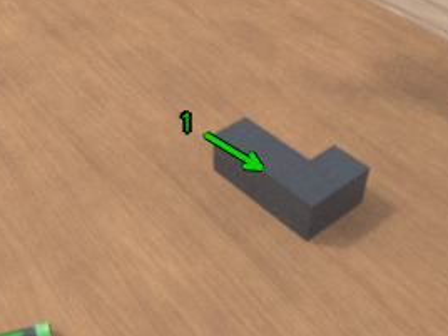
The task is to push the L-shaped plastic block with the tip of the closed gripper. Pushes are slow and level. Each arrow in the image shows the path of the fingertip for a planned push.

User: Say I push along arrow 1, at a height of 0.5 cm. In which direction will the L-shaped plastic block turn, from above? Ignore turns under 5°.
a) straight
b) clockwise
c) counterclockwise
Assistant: a
